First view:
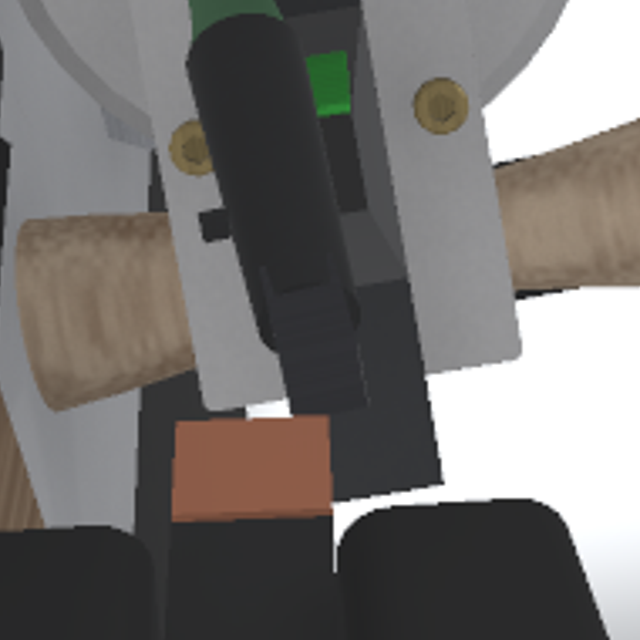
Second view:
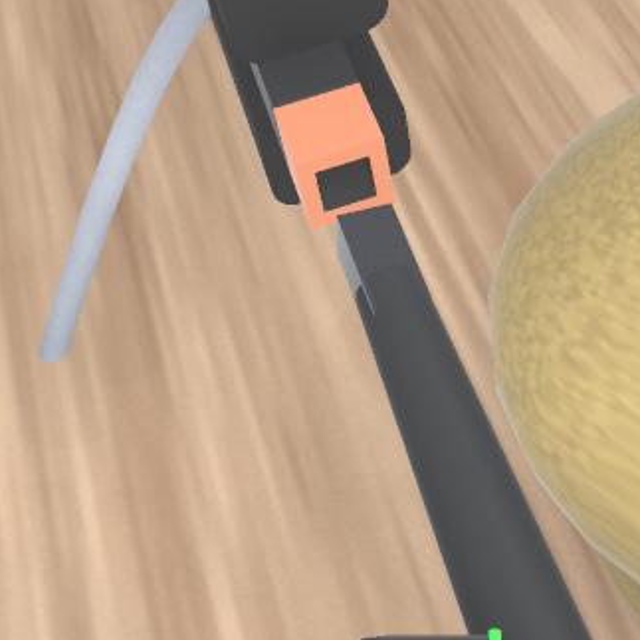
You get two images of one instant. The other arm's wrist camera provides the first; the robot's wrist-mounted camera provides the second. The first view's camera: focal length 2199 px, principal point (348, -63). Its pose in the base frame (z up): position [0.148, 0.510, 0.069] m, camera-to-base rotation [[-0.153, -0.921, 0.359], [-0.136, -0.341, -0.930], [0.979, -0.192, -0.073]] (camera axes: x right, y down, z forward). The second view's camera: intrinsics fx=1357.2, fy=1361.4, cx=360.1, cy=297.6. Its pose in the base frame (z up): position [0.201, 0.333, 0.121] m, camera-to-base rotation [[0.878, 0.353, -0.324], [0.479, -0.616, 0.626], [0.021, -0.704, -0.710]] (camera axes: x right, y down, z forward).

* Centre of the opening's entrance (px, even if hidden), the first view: (255, 480)
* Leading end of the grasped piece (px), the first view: (325, 385)
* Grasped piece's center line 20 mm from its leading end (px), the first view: (276, 188)
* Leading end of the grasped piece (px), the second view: (363, 226)
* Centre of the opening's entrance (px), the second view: (346, 184)
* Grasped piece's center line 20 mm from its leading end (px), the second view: (457, 461)
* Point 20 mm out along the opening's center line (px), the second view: (424, 376)
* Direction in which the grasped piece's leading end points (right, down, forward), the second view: [-0.30, -0.77, 0.56]
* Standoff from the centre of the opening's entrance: 8.3 mm
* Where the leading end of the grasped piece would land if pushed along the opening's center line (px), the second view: (333, 153)
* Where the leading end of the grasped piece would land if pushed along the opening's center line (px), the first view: (330, 485)

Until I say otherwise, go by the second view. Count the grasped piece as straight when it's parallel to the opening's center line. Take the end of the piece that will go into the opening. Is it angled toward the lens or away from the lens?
Toward the lens

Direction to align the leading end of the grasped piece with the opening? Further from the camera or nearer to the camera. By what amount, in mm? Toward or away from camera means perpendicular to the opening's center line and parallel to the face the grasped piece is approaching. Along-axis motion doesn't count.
3.6 mm further

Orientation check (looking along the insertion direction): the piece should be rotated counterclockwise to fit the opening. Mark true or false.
True

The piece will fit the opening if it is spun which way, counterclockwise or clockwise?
counterclockwise

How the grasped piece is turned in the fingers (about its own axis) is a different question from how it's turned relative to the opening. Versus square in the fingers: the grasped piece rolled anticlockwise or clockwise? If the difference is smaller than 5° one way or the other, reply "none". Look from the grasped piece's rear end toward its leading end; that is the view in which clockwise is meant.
none

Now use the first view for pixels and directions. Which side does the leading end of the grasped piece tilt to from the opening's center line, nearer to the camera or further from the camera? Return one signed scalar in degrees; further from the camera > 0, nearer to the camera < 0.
+1

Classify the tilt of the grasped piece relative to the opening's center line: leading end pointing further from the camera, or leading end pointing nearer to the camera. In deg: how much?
1° further
